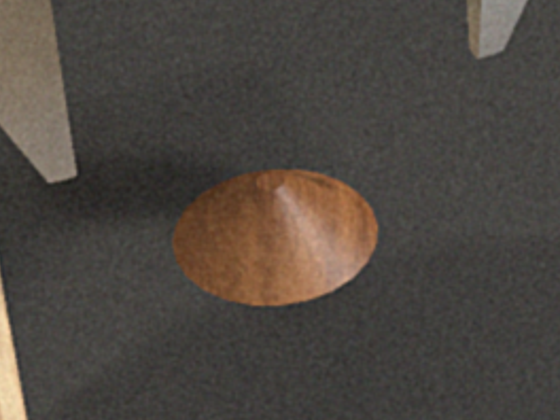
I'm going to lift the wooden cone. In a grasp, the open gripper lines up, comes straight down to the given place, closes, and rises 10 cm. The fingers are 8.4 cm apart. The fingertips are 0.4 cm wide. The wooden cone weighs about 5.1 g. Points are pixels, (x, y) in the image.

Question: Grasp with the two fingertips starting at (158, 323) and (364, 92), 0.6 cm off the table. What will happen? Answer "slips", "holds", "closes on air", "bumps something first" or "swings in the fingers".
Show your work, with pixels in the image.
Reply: Way in: clear.
The fingers overlap it by 0.9 cm from their tips.
They meet a corner or a slope.
That's too steep for friction to hold.
Answer: slips
